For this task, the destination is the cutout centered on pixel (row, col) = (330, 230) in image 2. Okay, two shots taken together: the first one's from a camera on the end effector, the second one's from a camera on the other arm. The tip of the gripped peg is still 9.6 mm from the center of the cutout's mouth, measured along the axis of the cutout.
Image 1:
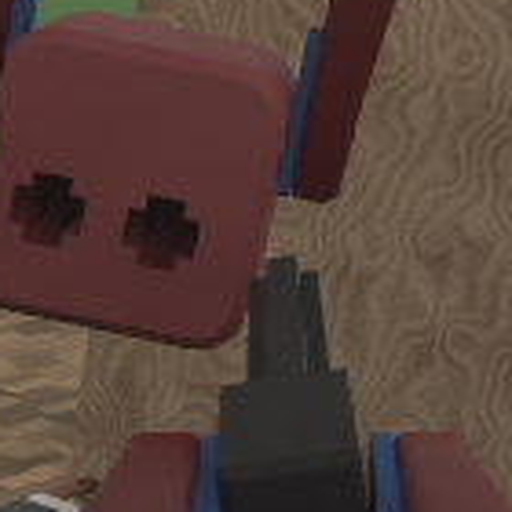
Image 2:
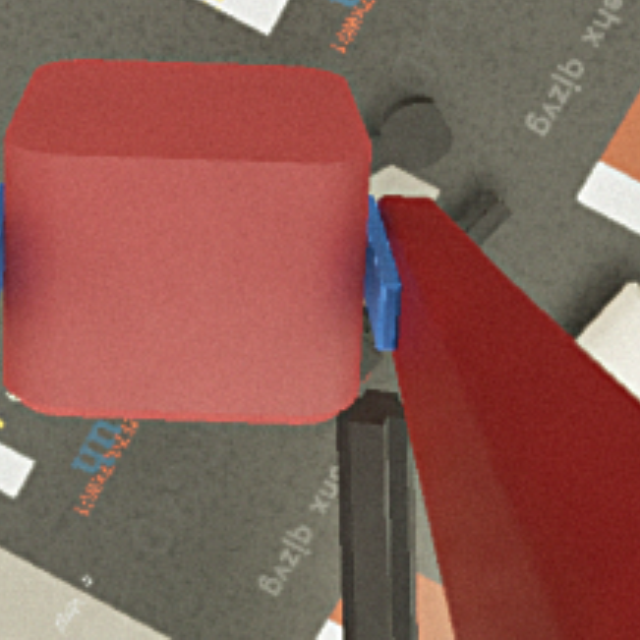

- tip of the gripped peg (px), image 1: [285, 289]
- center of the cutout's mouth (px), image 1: [160, 233]
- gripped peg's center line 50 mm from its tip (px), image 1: [292, 418]
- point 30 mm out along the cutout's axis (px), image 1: [125, 287]
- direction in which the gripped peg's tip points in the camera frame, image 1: [-0.02, -0.17, 0.99]
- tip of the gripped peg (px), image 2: [374, 406]
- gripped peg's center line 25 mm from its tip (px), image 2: [379, 600]
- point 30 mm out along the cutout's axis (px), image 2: [221, 567]
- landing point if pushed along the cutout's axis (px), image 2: [378, 330]
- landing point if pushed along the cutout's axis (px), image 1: [290, 272]
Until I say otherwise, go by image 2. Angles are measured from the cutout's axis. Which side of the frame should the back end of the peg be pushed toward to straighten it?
Left
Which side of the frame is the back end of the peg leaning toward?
Right
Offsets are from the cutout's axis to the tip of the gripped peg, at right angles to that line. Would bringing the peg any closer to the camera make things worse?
No
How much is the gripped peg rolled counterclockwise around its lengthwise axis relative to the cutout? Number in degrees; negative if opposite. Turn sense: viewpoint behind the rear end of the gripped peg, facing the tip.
20
